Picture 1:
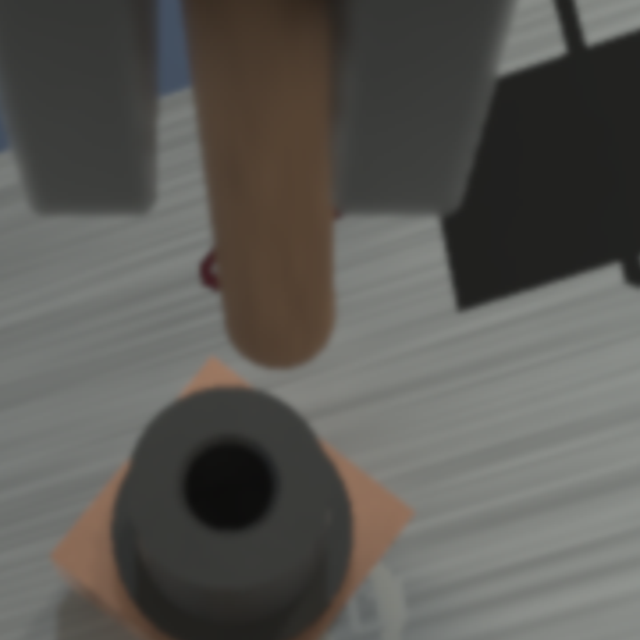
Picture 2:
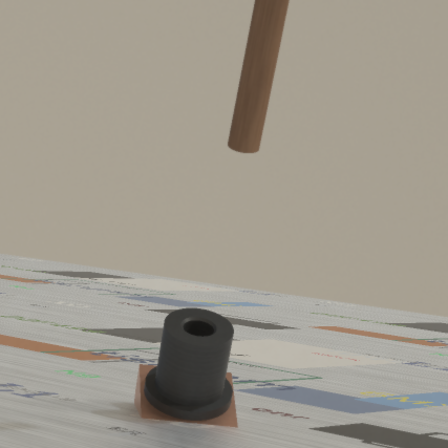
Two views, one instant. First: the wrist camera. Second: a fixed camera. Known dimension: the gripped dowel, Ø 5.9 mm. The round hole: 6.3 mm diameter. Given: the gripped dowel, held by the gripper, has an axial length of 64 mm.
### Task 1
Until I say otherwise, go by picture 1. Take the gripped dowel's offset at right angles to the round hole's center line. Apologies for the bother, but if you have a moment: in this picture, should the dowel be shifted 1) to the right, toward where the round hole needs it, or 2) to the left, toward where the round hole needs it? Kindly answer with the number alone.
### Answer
2
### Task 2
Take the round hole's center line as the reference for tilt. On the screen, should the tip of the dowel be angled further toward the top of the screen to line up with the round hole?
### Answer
Yes
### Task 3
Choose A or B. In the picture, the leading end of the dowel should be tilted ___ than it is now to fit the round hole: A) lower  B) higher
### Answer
B
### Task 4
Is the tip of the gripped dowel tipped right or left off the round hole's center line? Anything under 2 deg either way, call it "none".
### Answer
none
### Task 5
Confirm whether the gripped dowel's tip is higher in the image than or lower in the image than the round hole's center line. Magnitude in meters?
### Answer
0.000 m
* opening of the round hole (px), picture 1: (228, 485)
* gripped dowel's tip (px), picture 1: (279, 316)
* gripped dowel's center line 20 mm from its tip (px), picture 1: (269, 174)
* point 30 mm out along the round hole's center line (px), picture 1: (217, 374)
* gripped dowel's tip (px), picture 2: (243, 146)
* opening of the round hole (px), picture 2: (198, 326)
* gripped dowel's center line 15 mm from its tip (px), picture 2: (258, 71)
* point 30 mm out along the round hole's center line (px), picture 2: (220, 196)
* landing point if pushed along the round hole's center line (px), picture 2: (210, 335)
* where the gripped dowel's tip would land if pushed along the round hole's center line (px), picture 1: (280, 486)
